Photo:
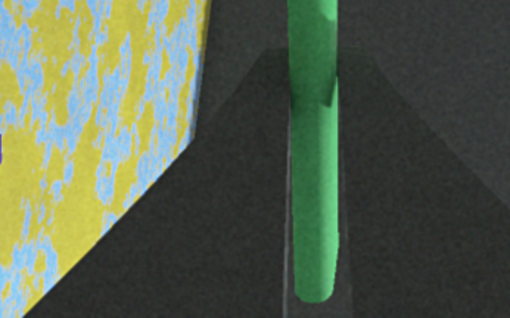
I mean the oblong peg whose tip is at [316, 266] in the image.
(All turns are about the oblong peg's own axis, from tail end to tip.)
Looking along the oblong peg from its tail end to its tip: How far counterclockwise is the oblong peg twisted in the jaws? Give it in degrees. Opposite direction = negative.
-7
